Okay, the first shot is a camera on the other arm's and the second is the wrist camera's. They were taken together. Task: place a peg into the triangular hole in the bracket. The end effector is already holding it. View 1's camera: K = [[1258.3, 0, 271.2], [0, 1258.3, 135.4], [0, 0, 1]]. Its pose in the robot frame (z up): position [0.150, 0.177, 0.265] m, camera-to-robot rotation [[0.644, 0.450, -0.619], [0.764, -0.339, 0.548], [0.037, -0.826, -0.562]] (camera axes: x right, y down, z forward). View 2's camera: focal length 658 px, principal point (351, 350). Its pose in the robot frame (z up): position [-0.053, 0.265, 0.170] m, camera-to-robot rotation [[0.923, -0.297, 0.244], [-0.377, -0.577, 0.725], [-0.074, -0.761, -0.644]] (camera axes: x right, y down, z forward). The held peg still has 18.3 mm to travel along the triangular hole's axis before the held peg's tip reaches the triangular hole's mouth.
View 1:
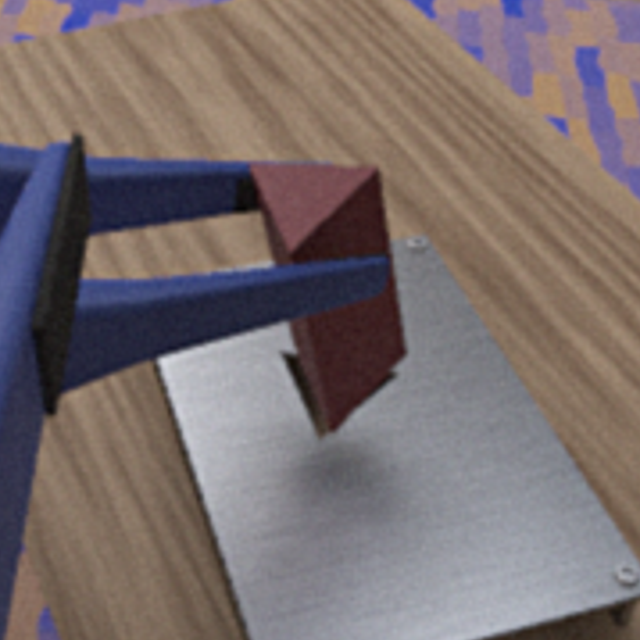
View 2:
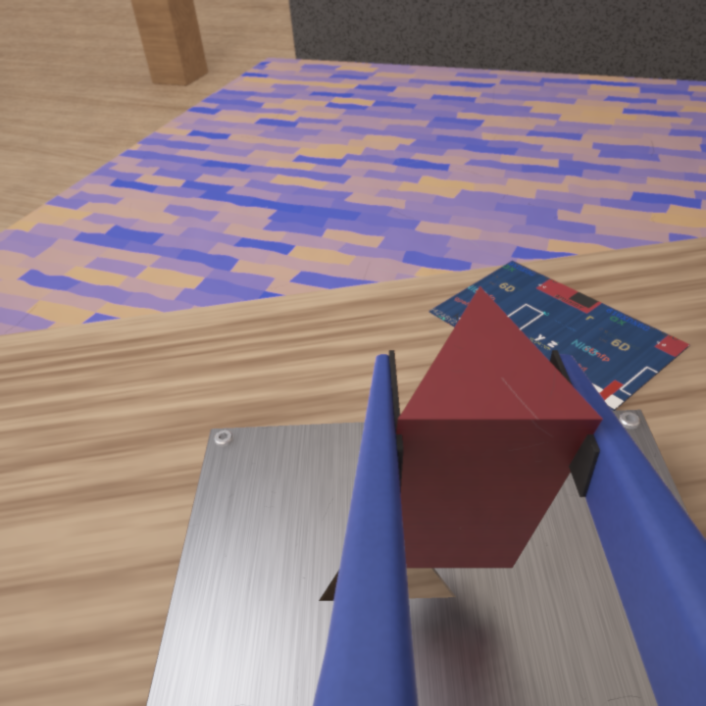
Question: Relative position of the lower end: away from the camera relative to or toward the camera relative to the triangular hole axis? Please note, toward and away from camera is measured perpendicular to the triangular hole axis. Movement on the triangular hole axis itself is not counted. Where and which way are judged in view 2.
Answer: Toward
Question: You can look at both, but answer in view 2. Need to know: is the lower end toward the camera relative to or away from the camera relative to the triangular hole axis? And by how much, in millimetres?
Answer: Toward, 2.8 mm
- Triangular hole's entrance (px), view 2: (385, 563)
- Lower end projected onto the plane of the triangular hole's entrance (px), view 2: (442, 573)
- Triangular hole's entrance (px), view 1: (333, 386)
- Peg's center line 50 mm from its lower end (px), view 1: (316, 245)
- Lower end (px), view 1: (344, 377)
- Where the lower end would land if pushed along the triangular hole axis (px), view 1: (339, 427)
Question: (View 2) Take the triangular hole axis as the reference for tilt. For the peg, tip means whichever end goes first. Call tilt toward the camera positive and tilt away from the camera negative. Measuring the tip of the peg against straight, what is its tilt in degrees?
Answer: -13°
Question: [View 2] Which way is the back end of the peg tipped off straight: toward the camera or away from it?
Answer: The back end is tipped toward the camera.
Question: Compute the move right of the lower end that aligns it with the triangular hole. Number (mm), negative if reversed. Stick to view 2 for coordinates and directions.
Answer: -14.5
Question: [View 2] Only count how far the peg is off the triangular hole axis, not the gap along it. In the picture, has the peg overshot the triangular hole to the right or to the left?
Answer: It has overshot to the right.
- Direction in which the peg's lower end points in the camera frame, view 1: [0.16, 0.73, 0.67]
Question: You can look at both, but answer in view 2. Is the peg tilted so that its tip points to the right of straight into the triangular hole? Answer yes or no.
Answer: no
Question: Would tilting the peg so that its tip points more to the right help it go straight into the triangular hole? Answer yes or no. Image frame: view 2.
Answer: yes
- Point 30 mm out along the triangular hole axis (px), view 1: (340, 303)
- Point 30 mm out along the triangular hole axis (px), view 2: (380, 491)
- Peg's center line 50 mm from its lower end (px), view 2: (475, 426)
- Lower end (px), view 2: (443, 531)
